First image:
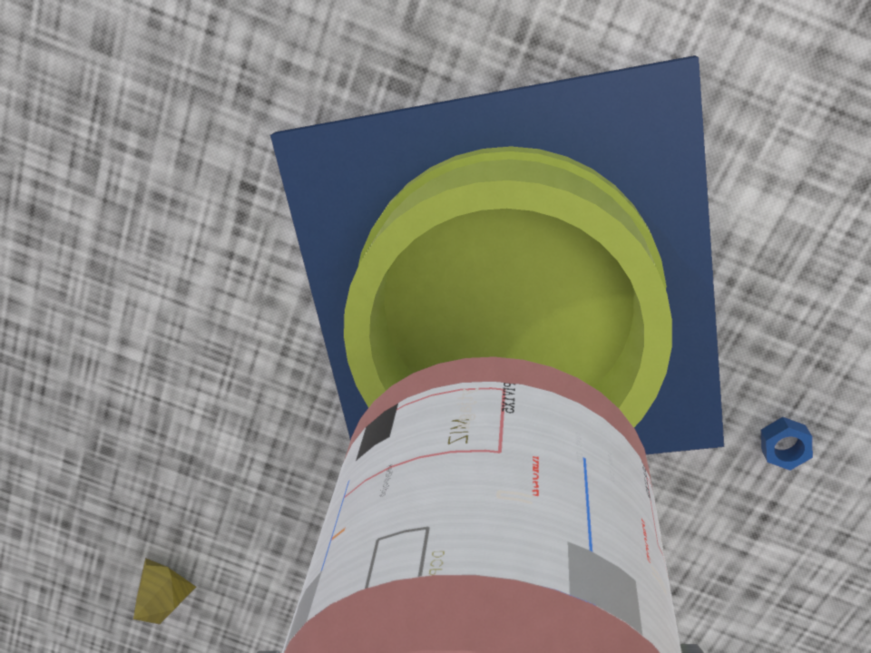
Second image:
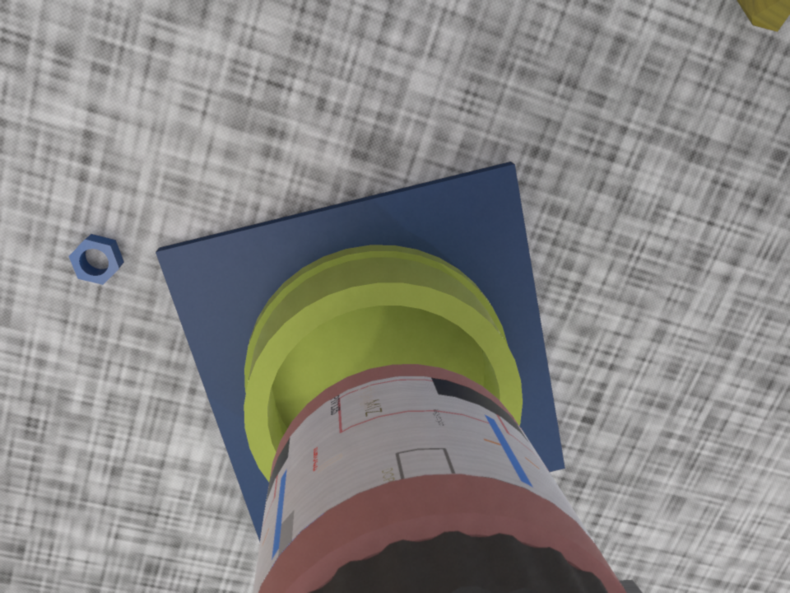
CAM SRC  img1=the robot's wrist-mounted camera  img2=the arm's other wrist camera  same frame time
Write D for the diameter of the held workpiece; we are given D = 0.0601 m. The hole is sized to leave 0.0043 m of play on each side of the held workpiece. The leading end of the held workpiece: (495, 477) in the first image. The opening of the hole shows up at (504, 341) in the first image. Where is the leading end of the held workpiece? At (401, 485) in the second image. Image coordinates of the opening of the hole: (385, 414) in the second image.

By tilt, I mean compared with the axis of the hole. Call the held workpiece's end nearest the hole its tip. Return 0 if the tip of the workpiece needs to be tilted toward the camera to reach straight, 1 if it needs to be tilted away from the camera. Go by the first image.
1
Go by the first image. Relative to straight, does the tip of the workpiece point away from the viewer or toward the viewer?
toward
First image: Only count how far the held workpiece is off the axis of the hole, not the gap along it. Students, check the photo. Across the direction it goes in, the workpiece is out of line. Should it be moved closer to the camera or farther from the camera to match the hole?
Closer
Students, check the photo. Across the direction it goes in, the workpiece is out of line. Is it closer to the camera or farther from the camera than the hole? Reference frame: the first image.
Farther
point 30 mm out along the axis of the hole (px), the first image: (499, 398)
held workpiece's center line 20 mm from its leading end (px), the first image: (490, 550)
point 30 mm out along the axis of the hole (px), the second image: (395, 472)
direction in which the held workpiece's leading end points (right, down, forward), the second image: [-0.09, -0.23, 0.97]
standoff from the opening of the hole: 4.79 cm
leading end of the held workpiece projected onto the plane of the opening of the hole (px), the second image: (384, 389)
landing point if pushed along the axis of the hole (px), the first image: (503, 371)
